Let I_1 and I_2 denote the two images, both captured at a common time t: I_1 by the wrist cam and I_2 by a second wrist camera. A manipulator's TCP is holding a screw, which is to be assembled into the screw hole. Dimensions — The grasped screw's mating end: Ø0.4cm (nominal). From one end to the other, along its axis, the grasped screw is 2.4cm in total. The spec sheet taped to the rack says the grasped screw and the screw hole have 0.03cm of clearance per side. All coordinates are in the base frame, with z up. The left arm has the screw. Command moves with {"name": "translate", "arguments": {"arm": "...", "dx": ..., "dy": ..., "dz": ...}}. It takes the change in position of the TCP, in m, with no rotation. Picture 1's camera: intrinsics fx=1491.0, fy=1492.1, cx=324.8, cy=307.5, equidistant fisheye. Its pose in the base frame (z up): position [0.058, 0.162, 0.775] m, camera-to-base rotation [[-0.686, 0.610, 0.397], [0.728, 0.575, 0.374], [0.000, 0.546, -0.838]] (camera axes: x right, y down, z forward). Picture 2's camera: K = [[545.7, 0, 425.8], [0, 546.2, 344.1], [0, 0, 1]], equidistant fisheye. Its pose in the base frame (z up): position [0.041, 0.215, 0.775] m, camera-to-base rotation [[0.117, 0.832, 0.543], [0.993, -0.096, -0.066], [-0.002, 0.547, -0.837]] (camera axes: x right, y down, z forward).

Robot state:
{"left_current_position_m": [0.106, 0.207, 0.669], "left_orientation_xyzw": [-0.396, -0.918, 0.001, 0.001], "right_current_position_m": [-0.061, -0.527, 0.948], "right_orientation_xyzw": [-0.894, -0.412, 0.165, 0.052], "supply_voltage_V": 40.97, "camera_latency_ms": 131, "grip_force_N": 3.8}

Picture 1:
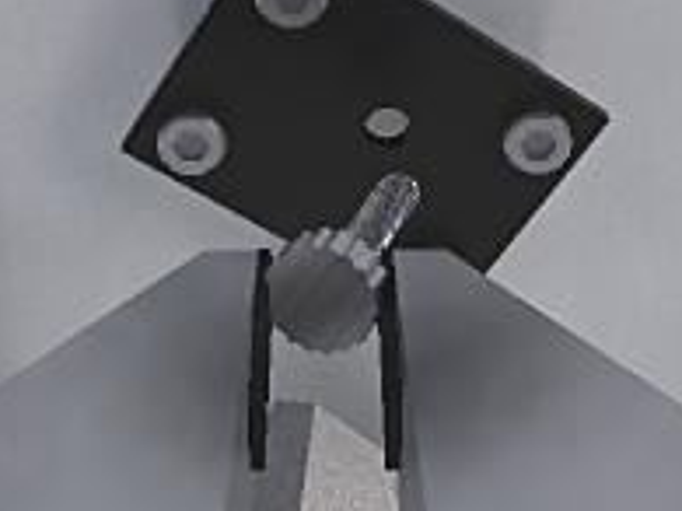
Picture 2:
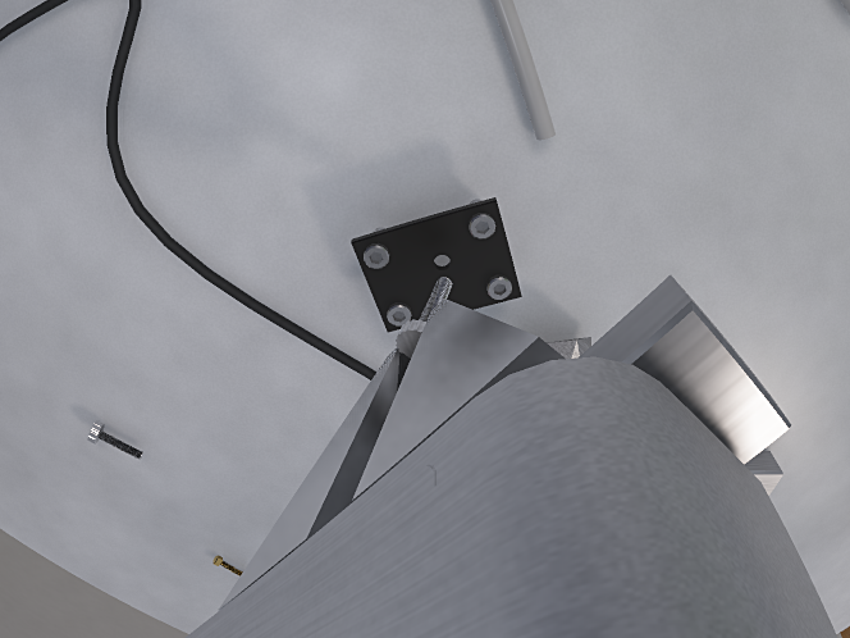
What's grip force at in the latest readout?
3.8 N
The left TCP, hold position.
{"name": "translate", "arguments": {"arm": "left", "dx": 0.000, "dy": 0.000, "dz": 0.000}}
